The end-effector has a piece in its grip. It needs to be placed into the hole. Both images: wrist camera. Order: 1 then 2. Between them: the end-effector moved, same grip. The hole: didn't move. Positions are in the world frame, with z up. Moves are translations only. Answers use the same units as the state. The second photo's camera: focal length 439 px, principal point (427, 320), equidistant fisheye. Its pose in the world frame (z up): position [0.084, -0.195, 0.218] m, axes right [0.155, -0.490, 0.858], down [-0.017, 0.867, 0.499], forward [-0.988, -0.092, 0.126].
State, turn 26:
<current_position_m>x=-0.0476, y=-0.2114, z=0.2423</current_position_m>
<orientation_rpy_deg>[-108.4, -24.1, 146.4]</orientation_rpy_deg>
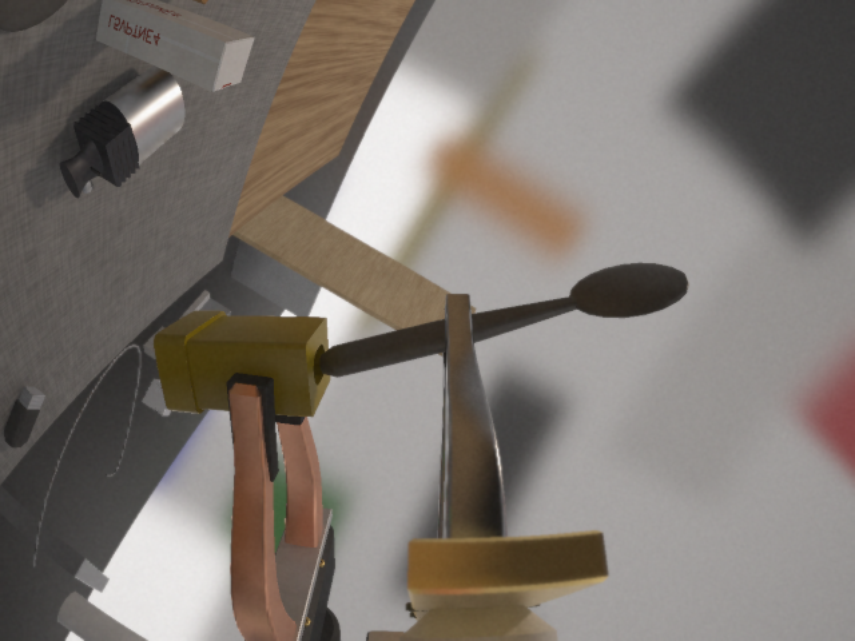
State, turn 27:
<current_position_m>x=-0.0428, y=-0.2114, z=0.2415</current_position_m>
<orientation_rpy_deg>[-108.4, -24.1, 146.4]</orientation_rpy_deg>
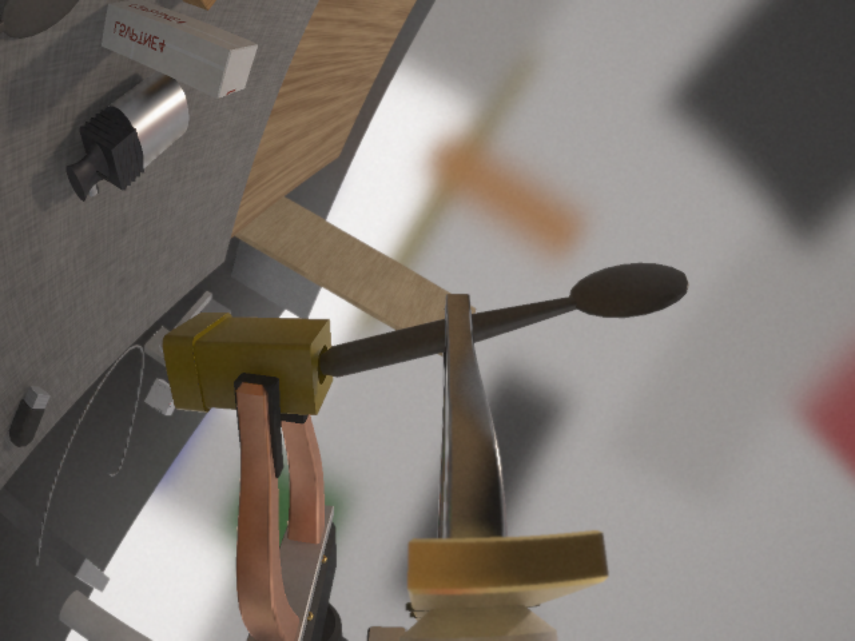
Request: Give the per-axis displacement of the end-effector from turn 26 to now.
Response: x=0.0048, y=0.0000, z=-0.0008
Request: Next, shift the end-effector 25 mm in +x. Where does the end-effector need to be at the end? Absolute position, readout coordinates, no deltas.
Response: x=-0.0178, y=-0.2114, z=0.2415
